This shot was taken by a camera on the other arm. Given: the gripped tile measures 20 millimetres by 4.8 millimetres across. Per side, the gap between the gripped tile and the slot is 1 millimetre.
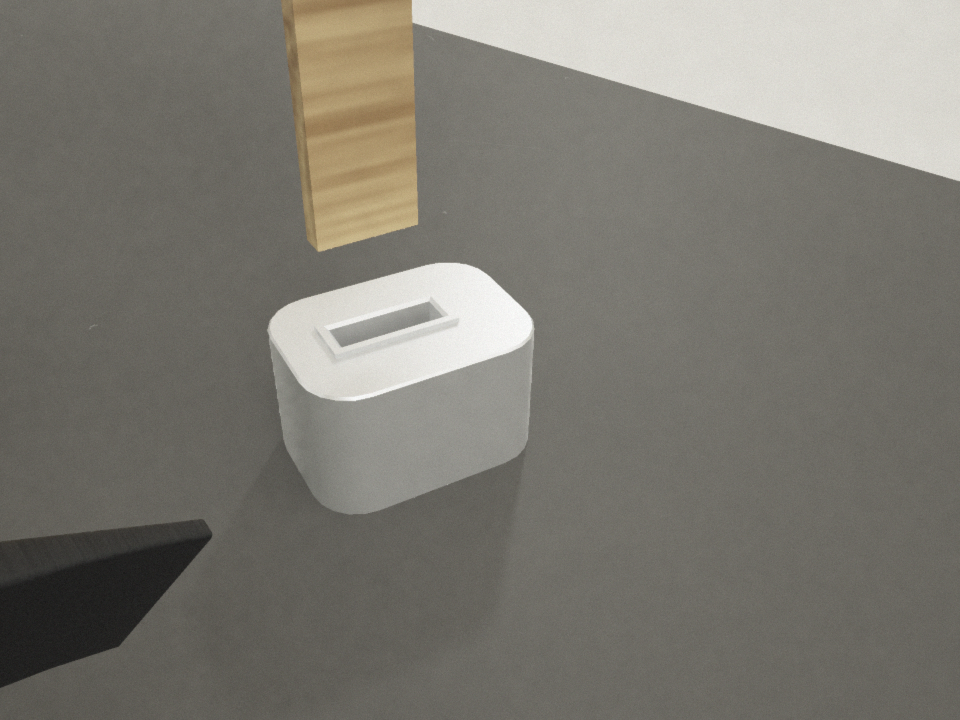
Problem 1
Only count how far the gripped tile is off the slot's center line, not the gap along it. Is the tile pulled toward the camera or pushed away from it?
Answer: pulled

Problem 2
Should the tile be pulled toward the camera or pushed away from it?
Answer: pushed

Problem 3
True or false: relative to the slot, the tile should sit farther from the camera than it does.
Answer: True

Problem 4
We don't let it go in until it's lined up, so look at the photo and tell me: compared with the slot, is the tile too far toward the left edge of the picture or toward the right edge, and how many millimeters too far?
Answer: Toward the left edge, 3.4 mm

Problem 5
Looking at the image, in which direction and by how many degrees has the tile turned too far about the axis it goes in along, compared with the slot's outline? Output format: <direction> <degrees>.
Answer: counterclockwise 2

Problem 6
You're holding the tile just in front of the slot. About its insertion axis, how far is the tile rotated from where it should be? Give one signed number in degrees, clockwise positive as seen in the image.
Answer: -2°
